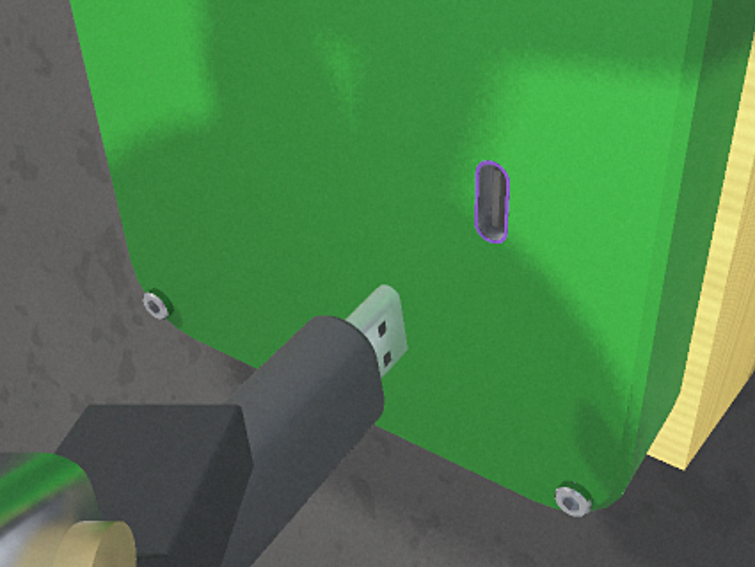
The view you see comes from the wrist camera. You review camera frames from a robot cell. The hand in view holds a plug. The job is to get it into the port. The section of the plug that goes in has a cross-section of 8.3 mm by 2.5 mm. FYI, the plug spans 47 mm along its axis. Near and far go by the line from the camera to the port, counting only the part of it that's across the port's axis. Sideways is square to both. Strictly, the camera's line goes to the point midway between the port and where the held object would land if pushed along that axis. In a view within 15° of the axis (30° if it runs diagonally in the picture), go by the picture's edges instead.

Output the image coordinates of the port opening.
(491, 203)
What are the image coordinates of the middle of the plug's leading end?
(394, 318)
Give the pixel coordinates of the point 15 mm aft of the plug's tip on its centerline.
(290, 426)
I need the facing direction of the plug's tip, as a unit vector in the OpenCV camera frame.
[0.47, -0.53, 0.70]
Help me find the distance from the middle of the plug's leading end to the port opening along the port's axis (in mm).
12.0 mm
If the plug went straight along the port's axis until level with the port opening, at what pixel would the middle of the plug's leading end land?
(461, 251)
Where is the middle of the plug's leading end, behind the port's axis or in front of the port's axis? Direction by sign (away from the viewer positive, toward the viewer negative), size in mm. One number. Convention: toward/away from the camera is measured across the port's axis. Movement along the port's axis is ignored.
7.9
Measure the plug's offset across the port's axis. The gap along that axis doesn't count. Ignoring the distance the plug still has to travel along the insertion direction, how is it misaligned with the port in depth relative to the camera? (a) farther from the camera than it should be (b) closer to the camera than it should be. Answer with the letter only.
a
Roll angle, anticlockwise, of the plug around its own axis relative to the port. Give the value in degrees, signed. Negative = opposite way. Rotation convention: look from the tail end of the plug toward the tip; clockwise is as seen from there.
5
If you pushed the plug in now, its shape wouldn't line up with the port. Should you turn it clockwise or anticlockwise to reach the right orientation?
Turn it clockwise.
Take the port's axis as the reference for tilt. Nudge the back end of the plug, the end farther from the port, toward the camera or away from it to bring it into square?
Toward the camera
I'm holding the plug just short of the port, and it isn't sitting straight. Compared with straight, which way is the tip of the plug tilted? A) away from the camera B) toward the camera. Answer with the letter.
B
